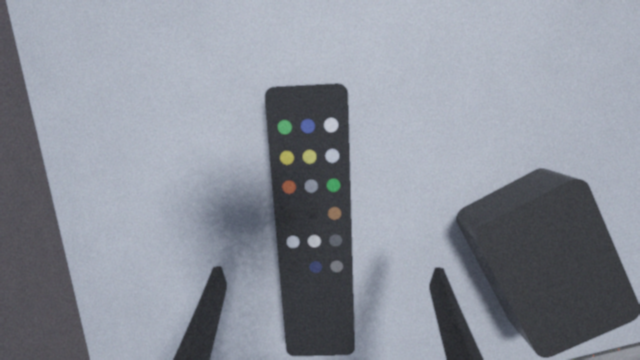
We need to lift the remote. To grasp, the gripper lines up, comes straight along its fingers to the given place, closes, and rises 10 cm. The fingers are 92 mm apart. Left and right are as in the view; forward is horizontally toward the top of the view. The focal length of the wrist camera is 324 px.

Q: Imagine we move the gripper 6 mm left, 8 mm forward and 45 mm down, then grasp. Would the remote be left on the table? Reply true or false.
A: false

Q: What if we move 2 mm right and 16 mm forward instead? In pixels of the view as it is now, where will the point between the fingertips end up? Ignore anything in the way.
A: (332, 242)

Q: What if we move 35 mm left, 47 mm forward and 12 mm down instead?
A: (249, 166)

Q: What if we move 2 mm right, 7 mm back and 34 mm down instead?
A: (330, 255)

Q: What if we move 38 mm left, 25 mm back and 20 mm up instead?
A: (232, 356)

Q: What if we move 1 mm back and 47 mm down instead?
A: (327, 235)

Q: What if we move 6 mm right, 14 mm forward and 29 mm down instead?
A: (339, 223)
